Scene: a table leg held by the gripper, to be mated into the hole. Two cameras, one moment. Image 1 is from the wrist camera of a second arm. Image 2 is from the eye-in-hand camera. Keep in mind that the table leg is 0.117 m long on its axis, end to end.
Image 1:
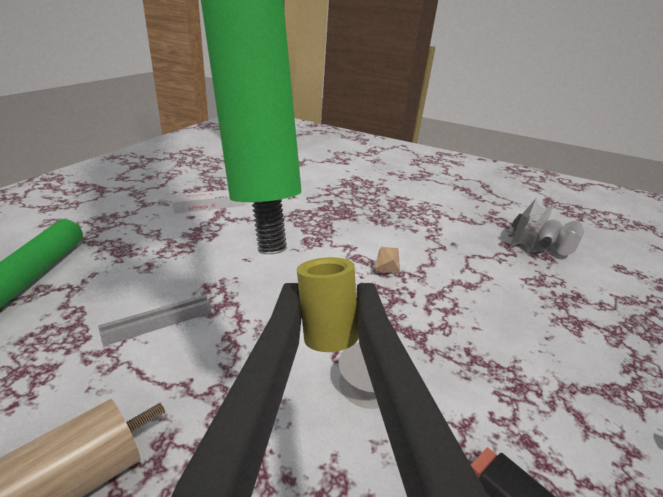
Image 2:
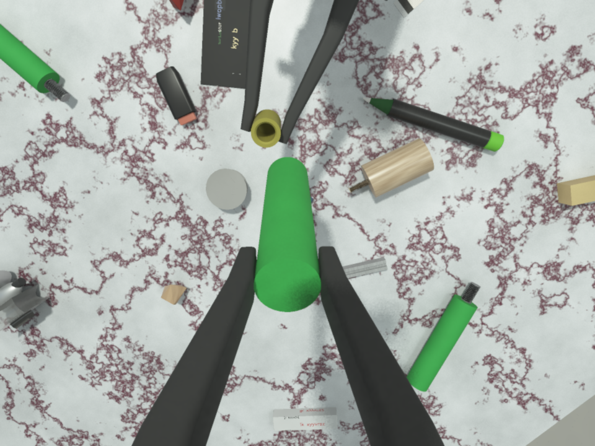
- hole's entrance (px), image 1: [325, 266]
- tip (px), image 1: [272, 250]
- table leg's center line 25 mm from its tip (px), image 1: [263, 174]
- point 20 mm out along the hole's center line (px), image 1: [320, 201]
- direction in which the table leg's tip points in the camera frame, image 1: [0.07, 0.95, 0.31]
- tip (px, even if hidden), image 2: [287, 165]
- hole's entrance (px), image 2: [265, 133]
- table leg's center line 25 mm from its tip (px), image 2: [287, 180]
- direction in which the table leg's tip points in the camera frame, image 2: [-0.02, -0.49, 0.87]
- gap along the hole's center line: 2.0 mm
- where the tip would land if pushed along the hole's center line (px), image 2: [287, 163]
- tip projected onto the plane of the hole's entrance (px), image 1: [273, 255]
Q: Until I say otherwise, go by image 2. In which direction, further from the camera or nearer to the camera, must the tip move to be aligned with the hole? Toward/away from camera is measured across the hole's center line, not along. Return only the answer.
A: nearer
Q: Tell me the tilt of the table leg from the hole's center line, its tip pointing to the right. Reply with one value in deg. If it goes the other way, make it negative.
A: 0
